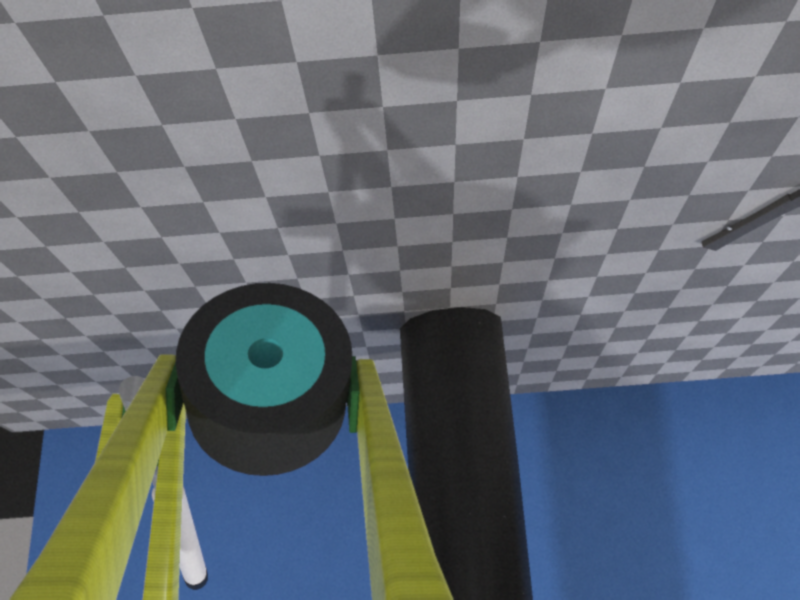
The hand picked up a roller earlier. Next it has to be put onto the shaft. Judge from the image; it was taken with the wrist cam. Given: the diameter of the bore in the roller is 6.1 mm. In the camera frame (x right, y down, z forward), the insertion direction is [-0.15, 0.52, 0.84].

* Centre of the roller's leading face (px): [267, 403]
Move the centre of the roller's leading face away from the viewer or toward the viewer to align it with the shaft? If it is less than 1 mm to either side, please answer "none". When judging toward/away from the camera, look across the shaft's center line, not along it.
Away
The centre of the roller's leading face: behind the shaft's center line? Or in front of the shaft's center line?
In front
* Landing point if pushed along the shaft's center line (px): [267, 408]
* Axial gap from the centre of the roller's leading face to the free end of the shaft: 2.5 mm
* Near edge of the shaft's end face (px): [135, 401]
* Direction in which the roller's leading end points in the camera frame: [-0.12, 0.57, 0.81]
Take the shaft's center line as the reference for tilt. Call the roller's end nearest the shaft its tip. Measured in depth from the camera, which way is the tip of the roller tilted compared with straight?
Toward the camera
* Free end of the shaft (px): [133, 388]
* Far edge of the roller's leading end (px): [253, 338]
